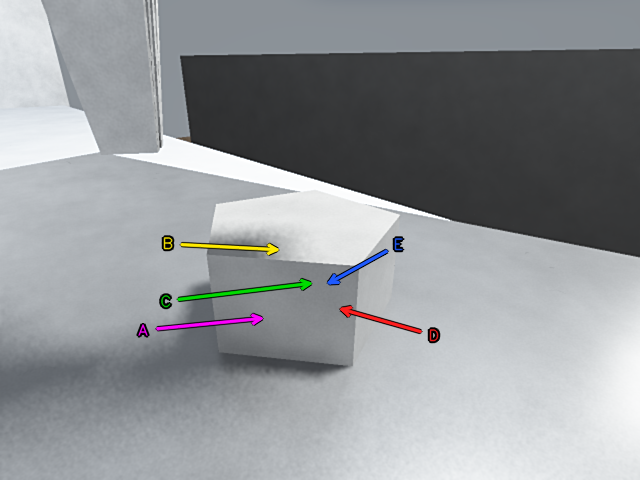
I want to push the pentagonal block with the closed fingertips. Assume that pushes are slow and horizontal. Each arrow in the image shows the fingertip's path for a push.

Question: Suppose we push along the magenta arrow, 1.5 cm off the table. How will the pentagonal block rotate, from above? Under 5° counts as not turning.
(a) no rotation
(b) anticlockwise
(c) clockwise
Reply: b
